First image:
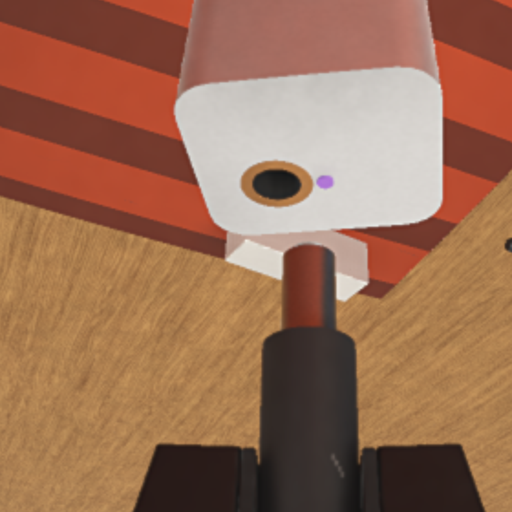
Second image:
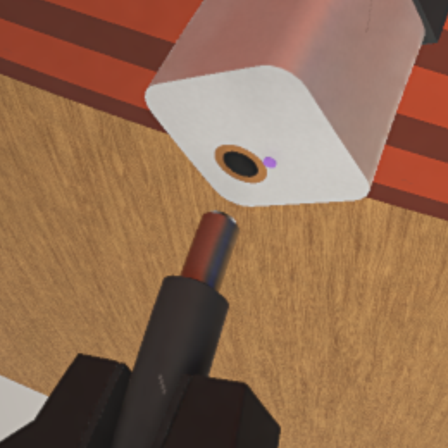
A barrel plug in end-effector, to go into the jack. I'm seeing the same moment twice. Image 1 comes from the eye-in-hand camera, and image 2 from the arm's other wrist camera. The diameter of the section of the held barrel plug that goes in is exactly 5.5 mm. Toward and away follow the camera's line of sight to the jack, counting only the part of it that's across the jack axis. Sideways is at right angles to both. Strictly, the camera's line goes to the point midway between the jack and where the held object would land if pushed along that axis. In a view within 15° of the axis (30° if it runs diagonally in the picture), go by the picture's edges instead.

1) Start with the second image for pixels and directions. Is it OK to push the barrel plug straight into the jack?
Not yet. Move the barrel plug 0.8 mm to the left and 4.9 mm further from the camera. Then guide it straight in.
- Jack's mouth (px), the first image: [276, 184]
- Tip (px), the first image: [309, 251]
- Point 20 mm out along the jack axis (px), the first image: [270, 336]
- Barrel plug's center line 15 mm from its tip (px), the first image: [309, 385]
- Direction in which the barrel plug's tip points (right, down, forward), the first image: [0.00, -0.78, 0.63]
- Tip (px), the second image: [222, 219]
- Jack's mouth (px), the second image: [240, 164]
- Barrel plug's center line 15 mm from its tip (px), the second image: [186, 323]
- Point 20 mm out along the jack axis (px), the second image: [190, 285]
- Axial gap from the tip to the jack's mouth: 11.6 mm
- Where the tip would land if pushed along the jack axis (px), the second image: [252, 149]
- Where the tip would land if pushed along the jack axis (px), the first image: [309, 166]

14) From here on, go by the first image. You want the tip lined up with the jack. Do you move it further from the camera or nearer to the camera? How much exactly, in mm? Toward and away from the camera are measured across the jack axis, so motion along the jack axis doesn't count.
Further, 3.3 mm

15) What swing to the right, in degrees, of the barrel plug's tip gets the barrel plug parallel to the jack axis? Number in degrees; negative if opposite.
0
